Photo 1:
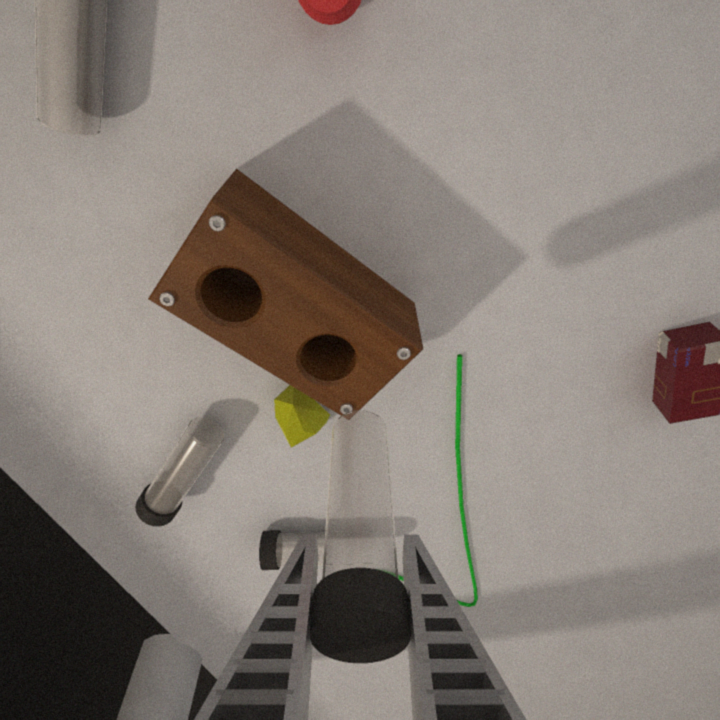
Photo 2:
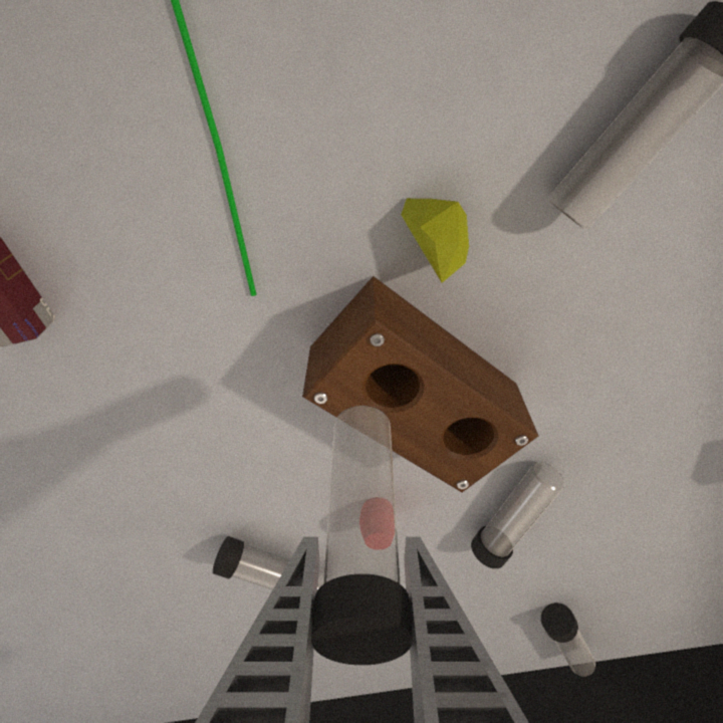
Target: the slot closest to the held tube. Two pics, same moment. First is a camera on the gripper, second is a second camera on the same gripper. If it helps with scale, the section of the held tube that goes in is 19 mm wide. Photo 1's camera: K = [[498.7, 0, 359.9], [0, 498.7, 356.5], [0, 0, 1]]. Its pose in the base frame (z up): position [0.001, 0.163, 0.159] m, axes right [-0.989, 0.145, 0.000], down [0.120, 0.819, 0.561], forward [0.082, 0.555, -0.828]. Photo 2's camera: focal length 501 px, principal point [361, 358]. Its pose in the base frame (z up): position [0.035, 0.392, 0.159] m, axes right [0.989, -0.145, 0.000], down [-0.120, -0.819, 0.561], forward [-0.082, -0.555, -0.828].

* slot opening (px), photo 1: [328, 360]
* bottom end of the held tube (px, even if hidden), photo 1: [359, 430]
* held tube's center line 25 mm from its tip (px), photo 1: [360, 484]
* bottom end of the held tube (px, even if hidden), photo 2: [362, 424]
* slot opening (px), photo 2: [392, 388]
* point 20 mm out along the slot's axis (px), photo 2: [395, 422]
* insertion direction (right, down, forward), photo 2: [0.00, -0.56, 0.83]
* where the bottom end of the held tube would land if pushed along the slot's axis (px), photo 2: [362, 372]
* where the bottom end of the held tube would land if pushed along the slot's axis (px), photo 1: [359, 377]
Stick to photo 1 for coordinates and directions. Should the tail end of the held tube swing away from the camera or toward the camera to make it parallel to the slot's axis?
away
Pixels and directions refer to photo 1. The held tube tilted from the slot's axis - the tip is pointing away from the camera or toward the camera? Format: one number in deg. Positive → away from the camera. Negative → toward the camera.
1.7
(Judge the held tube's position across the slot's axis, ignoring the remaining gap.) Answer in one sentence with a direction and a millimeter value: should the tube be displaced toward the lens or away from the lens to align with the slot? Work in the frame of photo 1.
It should be displaced 7.3 mm toward the lens.
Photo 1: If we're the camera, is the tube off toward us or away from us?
away from us
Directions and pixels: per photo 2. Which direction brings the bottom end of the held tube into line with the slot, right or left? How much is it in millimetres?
11.8 mm right
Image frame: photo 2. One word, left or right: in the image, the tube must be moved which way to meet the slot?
right
